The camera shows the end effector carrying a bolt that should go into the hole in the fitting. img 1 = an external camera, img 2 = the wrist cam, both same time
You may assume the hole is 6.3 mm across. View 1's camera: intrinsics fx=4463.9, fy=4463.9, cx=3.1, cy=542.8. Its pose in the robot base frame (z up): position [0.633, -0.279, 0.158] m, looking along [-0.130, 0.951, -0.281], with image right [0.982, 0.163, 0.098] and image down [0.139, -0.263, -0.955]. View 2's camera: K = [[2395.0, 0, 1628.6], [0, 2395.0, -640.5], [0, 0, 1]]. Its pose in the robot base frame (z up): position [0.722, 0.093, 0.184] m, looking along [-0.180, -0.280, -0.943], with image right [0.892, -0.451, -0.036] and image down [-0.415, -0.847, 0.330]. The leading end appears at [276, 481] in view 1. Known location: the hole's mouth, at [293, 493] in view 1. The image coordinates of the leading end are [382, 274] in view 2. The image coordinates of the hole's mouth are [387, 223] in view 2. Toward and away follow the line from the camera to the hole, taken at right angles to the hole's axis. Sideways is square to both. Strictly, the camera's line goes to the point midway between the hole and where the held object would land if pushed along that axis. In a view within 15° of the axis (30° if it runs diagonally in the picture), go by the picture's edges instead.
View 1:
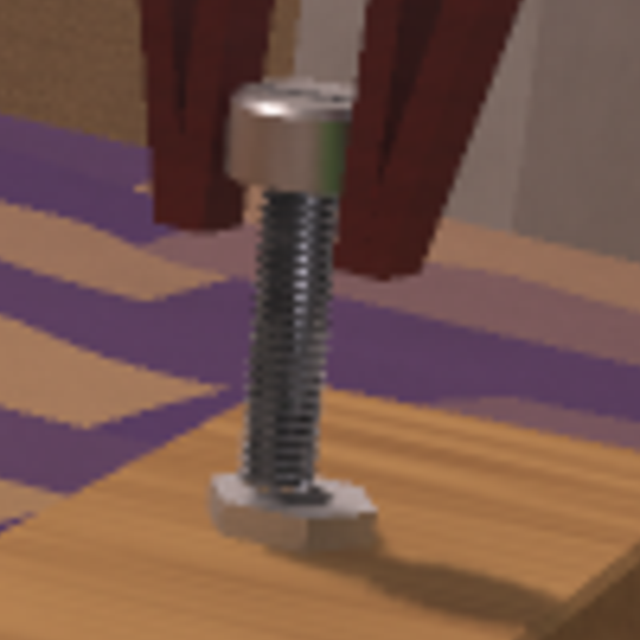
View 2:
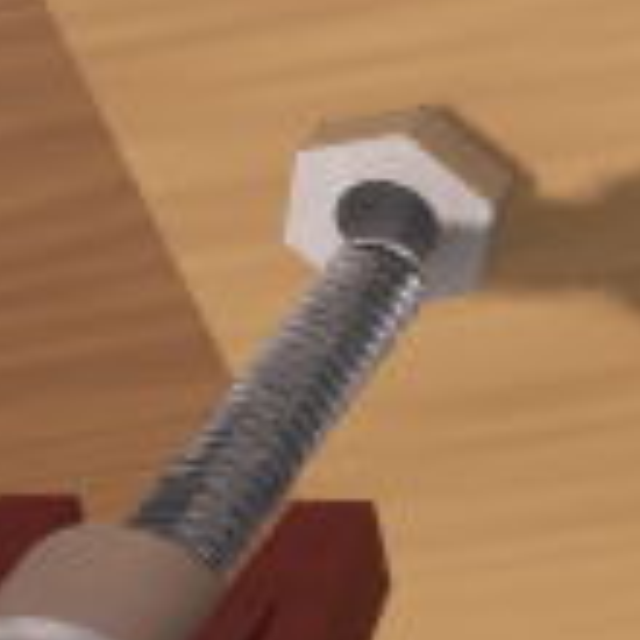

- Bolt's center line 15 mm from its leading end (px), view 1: [293, 286]
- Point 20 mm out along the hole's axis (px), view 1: [324, 233]
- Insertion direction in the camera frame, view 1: [-0.10, 0.95, 0.28]
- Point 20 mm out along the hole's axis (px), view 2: [182, 485]
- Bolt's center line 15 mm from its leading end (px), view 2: [230, 477]
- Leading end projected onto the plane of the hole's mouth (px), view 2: [394, 258]
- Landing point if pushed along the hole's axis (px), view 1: [274, 499]

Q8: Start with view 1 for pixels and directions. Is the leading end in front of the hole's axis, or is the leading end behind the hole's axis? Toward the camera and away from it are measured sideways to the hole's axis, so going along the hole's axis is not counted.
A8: In front

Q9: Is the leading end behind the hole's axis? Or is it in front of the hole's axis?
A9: In front

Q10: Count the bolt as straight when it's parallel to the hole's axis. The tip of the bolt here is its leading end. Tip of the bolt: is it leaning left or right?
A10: Right.

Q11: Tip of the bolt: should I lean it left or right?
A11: Left.

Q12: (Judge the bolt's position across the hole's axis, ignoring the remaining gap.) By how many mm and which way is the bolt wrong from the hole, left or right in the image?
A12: 1.3 mm left

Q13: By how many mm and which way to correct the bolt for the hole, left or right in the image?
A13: 1.3 mm right
